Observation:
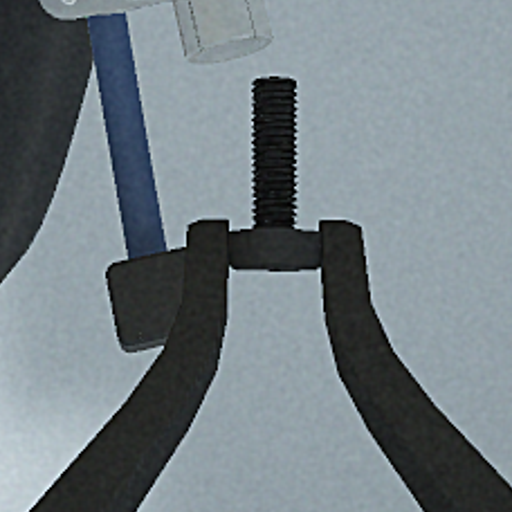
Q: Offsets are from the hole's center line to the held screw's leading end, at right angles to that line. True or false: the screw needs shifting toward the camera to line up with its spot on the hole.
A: True

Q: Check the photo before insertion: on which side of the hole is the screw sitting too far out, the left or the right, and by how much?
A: The right, 6.1 mm

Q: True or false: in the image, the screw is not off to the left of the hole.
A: True

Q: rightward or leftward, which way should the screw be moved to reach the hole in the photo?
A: leftward

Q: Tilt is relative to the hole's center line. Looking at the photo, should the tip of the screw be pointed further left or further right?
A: It should be pointed further left.

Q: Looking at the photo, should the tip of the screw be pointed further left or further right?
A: It should be pointed further left.
